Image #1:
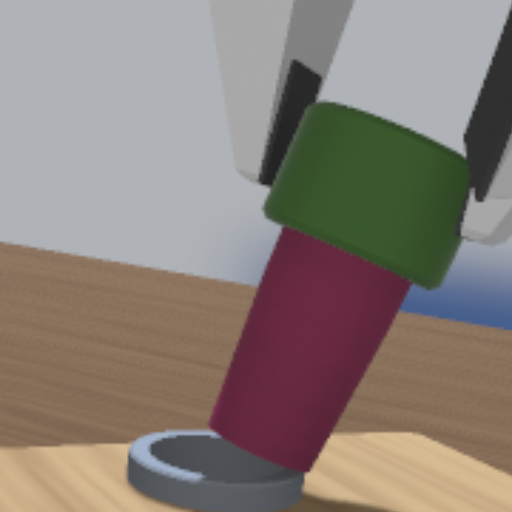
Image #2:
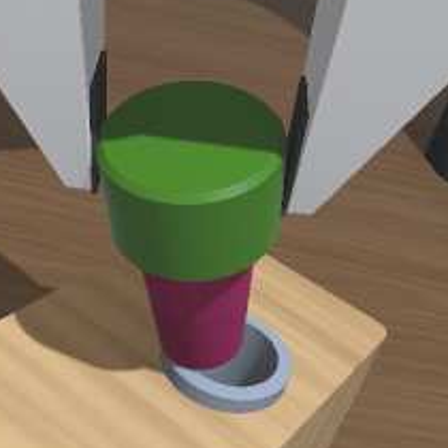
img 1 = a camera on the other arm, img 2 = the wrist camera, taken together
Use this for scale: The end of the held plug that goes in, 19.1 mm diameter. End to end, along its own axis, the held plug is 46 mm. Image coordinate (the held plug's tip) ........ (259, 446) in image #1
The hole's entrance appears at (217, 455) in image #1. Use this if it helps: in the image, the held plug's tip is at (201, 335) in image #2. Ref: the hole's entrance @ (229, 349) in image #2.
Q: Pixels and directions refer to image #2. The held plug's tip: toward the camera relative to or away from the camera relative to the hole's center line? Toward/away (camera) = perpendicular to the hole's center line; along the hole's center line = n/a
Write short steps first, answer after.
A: Image #2: tip at (201, 335), hole at (229, 349)
Image #1: tip at (259, 446), hole at (217, 455)
Let g be the gap along the axis, d the offset away from image #2's camera, and s the offset to the right in image #2
s ≈ -5.9 mm
In image #2 it looks 0.9 mm out along the axis: 0.76 g + 0.65 d + 0.02 s = 0.9
In image #1 it looks 1.9 mm out along the axis: 0.96 g - 0.23 d + 0.16 s = 1.9
Solving: g = 2.6 mm, d = -1.5 mm
Answer: toward
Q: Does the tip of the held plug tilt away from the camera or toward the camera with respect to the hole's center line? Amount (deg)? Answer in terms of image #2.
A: away, 14 degrees
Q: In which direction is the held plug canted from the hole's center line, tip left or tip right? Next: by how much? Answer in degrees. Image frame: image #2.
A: right, 11 degrees
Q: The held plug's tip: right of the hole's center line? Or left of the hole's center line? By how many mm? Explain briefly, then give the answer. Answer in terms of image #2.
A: Tip at (201, 335), hole at (229, 349)
Gap along the axis ≈ 2.6 mm
Pushed straight in, it lands at (198, 345)
Its miss has a component of 30.5 px left
Scale that way ≈ 5.2 px/mm
Offset = 30.5 / 5.2 = 5.9 mm
Answer: left, 5.9 mm
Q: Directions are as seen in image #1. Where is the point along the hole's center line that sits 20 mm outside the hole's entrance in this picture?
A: (233, 318)
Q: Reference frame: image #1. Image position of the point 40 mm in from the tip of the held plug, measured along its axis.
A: (380, 183)
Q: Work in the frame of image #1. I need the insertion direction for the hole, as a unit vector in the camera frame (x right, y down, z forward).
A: [-0.10, 0.97, 0.22]
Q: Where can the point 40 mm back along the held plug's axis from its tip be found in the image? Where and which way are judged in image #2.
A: (192, 169)
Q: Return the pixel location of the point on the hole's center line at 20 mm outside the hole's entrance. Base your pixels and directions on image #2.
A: (256, 267)
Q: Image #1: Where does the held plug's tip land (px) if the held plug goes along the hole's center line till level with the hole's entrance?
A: (257, 464)
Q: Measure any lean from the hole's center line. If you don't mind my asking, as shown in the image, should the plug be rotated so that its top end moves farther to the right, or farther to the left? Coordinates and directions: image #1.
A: Its top end should move 17° farther to the left.
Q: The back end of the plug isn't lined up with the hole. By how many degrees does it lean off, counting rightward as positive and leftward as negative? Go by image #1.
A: +17°
